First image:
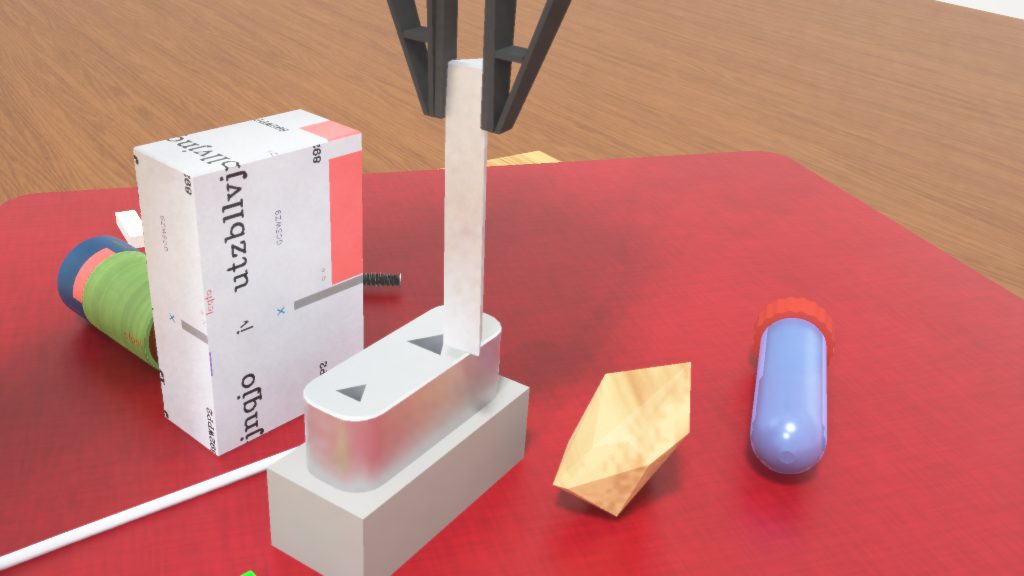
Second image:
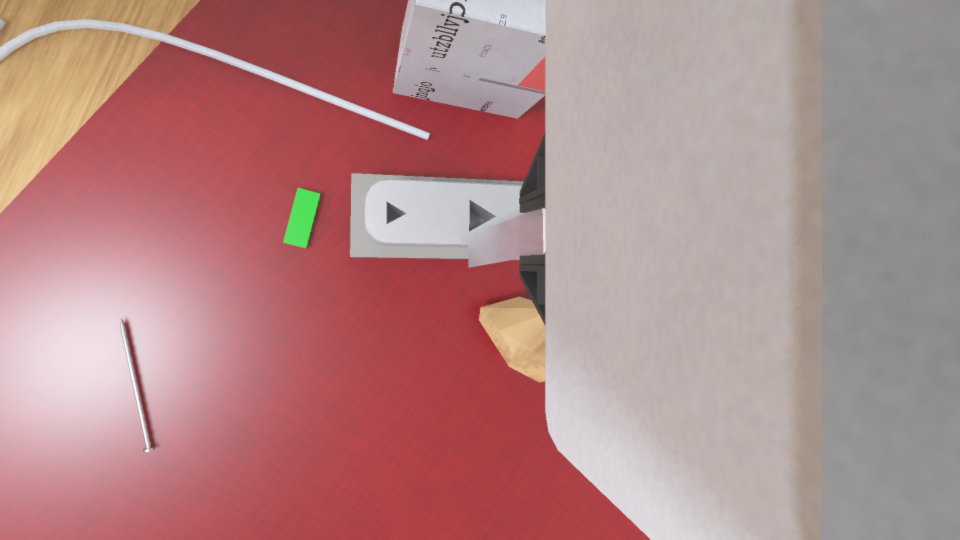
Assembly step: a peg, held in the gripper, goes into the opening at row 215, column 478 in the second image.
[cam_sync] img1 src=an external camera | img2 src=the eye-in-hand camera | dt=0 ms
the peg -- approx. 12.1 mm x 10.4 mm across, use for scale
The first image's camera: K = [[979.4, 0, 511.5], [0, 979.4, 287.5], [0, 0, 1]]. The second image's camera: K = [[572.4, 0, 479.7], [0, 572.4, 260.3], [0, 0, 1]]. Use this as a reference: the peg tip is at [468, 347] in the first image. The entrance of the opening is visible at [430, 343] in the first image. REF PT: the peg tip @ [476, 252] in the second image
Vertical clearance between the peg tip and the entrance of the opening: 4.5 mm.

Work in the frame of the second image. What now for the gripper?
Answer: Tilt the peg's back end 2 degrees left and 3 degrees down in the image, pivoting on its tip. Shift the peg 1.7 mm right and 14.2 mm up in the image. Then guide it straight in.
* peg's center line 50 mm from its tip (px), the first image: [471, 176]
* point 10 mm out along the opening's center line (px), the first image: [431, 313]
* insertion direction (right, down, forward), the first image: [-0.06, 0.89, 0.45]
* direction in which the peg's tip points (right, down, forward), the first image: [-0.04, 0.92, 0.40]
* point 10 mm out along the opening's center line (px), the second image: [484, 213]
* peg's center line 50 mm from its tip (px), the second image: [518, 240]
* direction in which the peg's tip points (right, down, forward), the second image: [-0.26, 0.05, 0.96]
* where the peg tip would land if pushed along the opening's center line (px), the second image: [474, 252]
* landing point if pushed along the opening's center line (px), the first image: [467, 361]
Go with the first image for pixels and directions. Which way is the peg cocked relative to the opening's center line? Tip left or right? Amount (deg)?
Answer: right, 1 degree
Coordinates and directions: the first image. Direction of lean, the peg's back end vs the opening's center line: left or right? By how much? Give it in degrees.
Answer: left, 1 degree
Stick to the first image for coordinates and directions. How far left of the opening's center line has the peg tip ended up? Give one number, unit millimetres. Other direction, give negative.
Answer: -10.7
